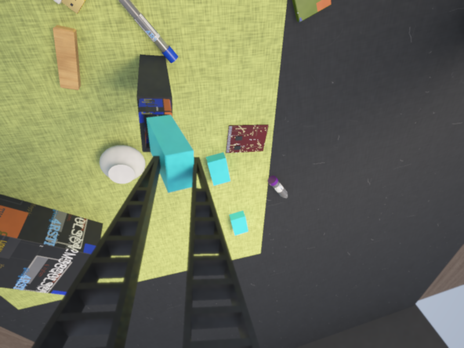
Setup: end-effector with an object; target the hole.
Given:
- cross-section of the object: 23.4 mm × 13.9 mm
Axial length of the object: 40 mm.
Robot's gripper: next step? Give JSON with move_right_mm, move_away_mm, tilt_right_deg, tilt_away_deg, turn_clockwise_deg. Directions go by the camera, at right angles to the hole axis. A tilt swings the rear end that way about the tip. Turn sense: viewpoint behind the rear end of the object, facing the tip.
{"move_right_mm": -2.1, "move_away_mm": 5.8, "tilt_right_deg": -12, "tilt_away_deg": 1, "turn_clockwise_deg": 2}
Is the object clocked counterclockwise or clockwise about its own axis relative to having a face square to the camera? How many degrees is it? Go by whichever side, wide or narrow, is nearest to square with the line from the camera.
19 deg clockwise
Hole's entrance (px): (156, 133)
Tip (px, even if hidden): (160, 133)
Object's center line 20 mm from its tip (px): (169, 151)
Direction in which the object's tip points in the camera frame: [-0.44, -0.59, 0.68]
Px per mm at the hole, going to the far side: 1.4
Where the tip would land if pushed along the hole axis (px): (159, 125)
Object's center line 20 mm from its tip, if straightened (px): (161, 152)
